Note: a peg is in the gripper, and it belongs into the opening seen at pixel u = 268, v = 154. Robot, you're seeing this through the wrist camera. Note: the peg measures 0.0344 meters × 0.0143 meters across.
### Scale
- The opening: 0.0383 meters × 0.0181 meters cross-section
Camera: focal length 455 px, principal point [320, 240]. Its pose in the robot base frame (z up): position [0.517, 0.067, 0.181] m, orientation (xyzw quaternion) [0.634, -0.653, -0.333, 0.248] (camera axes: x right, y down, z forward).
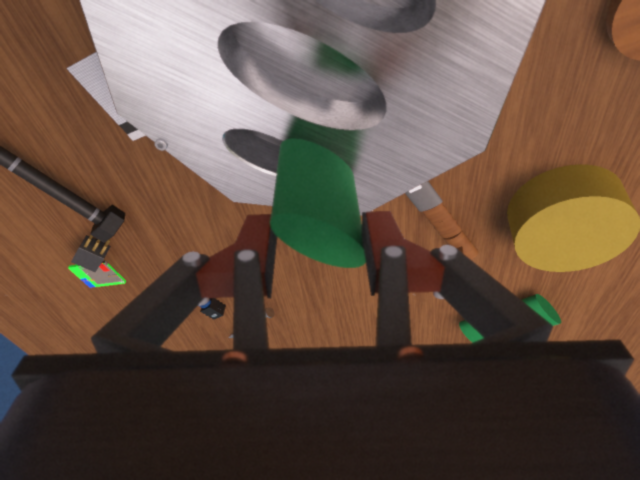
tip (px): [317, 162]
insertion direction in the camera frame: [0.10, -0.75, 0.66]
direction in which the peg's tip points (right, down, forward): [-0.02, -0.59, 0.81]
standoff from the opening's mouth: 2.0 mm
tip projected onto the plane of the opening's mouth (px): [318, 159]

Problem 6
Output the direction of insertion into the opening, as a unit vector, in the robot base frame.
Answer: [0.00, 0.00, -1.00]

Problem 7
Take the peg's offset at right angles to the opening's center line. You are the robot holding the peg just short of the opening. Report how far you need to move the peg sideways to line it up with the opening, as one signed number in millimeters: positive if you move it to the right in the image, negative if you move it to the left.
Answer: -20.8 mm

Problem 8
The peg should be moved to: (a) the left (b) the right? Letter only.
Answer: a

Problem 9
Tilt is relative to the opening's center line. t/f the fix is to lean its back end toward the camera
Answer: false

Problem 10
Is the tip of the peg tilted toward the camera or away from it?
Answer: away

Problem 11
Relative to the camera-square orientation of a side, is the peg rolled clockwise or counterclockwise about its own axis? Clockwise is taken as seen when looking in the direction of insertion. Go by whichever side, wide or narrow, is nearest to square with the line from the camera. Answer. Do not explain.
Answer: clockwise

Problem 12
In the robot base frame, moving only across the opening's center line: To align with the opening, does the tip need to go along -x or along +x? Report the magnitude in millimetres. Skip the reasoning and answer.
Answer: +x, 2.5 mm

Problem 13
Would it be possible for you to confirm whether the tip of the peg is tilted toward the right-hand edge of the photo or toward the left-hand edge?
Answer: It is tilted toward the left-hand edge.

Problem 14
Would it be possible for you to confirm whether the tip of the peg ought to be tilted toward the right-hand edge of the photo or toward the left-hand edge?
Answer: It ought to be tilted toward the right-hand edge.

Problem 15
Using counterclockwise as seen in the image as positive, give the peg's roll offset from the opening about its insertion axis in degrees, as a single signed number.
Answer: -5

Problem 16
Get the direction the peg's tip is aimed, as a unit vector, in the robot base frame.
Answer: [-0.22, 0.13, -0.97]

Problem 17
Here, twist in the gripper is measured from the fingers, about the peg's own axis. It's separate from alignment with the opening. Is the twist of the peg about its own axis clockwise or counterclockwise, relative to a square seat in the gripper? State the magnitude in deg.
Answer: clockwise, 32°

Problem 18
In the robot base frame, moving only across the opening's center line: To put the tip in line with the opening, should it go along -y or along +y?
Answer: +y
